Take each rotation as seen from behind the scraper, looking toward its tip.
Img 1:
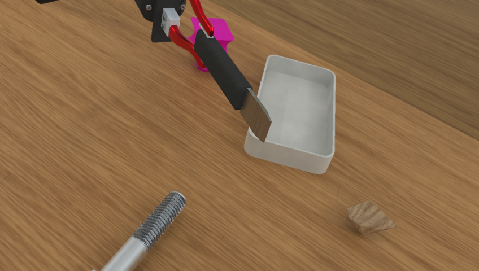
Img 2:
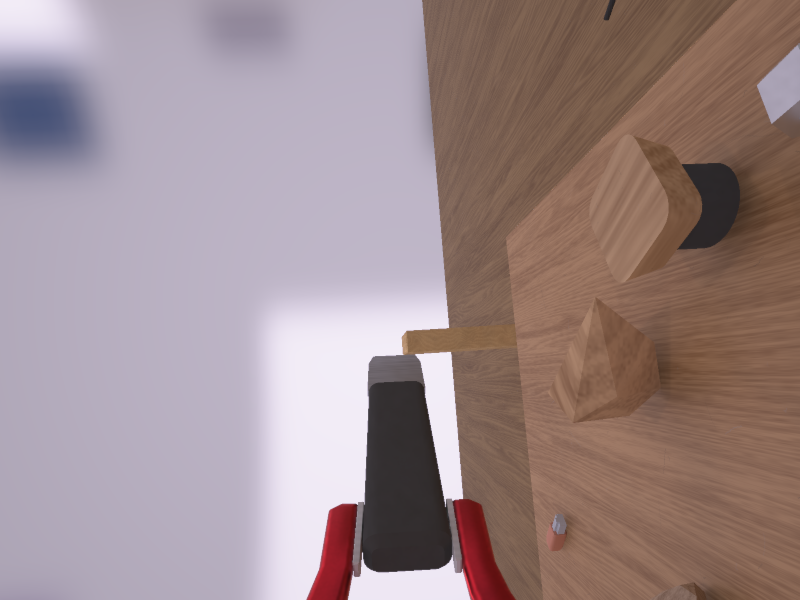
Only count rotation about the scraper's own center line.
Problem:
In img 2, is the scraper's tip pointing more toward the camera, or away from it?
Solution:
away
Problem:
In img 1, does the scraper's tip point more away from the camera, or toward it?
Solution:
toward
